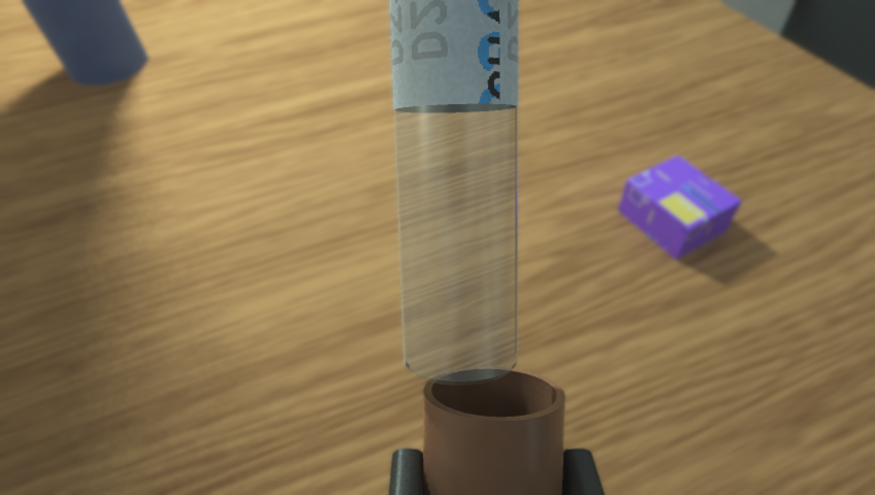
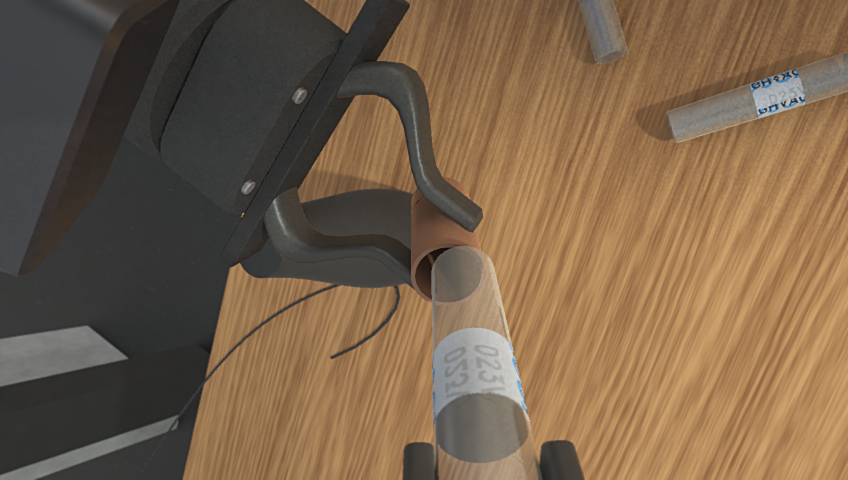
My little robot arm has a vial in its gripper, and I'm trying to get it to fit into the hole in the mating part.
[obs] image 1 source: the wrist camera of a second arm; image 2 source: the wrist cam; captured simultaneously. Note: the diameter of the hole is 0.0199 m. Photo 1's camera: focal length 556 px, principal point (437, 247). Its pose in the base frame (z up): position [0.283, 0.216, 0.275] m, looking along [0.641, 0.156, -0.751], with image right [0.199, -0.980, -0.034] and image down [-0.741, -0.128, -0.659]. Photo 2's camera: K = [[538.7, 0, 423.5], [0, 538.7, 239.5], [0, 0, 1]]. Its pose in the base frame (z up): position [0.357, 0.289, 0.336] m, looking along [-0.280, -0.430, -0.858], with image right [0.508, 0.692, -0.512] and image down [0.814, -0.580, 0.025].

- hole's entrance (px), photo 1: (493, 390)
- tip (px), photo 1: (460, 363)
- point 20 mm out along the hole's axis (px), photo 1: (495, 266)
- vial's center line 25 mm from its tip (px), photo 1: (457, 209)
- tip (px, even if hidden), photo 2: (462, 272)
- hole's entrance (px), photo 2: (448, 275)
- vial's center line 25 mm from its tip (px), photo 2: (468, 322)
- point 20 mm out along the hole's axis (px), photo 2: (452, 316)
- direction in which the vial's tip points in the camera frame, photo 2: [0.00, -0.45, 0.90]
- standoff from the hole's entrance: 3.9 mm
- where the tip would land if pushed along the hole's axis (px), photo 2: (461, 265)
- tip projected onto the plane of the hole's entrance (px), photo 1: (460, 387)
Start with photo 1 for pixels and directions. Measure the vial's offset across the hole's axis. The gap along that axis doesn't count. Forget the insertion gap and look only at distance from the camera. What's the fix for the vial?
Move it toward the camera.
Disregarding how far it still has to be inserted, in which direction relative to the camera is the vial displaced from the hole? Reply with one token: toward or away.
away
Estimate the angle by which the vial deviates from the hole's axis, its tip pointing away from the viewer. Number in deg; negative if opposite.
+3
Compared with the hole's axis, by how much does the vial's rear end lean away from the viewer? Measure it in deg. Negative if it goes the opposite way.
-3
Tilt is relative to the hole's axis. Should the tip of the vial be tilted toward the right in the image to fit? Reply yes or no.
no
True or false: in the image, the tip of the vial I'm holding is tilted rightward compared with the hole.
True
